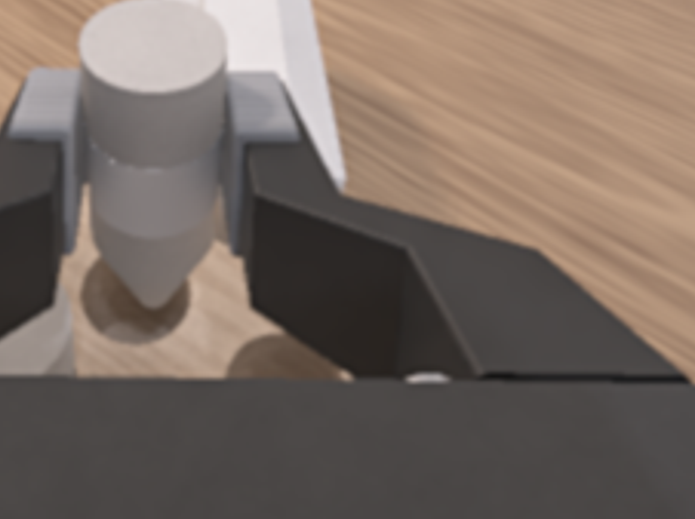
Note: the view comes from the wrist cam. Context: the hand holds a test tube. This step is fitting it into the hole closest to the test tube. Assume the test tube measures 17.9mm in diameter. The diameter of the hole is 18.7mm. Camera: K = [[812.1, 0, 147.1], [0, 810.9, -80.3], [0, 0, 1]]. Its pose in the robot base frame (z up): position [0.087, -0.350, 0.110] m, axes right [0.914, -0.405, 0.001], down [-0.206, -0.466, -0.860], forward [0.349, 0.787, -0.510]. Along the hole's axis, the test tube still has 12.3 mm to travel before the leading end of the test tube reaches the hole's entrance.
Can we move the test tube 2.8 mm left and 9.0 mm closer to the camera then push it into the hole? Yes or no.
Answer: No. That move goes the wrong way. Move the test tube 2.8 mm left and 9.0 mm farther from the camera. Then push it straight in.
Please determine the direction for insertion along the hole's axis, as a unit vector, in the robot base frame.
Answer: [0.00, 0.00, -1.00]
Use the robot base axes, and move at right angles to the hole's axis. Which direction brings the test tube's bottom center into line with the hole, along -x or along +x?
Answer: +x
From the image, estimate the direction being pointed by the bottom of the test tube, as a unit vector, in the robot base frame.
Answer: [0.00, 0.00, -1.00]
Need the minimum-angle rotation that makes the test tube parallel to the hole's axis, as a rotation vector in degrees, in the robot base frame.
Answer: [0, 0, 0]
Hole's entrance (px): [136, 291]
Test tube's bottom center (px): [153, 294]
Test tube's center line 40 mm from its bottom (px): [153, 96]
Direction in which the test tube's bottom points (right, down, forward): [0.00, 0.86, 0.51]
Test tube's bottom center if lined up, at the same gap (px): [135, 243]
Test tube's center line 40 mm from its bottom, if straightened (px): [154, 96]
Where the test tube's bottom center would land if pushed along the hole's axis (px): [152, 342]
